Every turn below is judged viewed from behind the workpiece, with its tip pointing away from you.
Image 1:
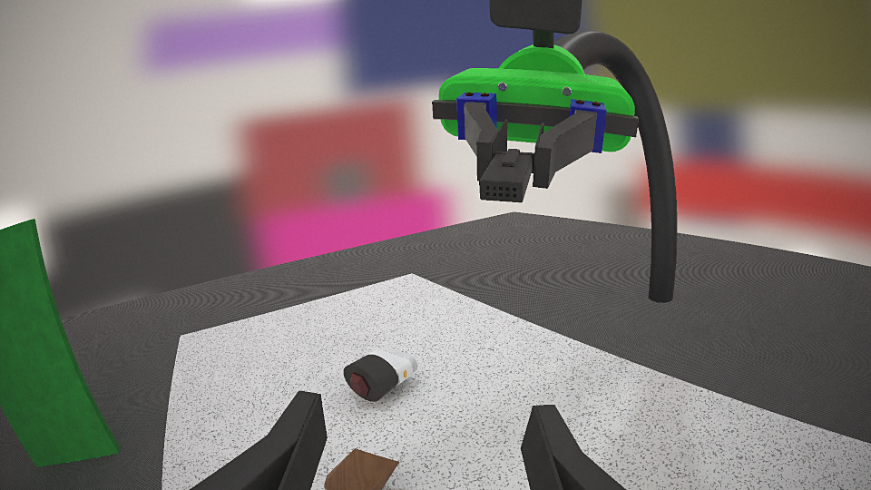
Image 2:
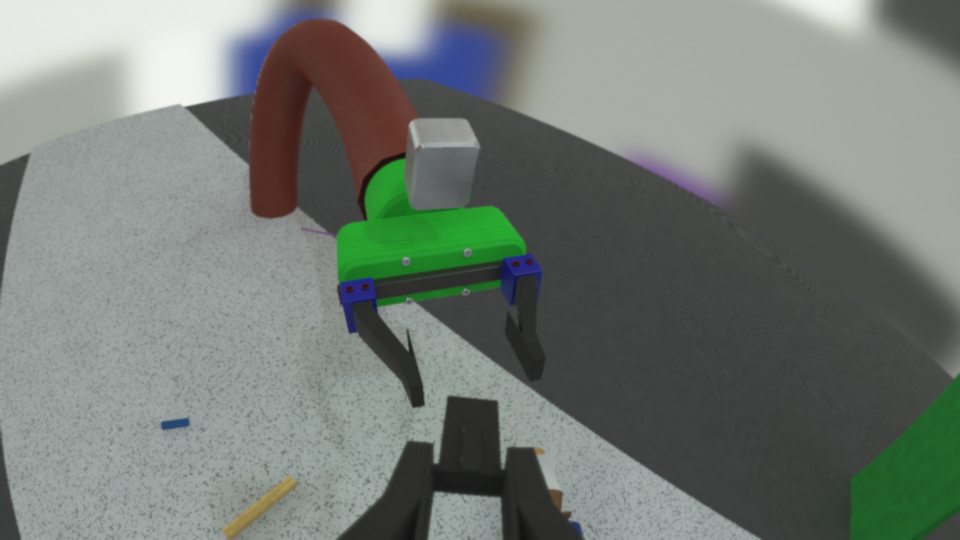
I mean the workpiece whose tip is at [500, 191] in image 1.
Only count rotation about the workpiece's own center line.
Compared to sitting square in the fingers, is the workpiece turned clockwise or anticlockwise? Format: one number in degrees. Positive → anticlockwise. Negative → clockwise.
-3
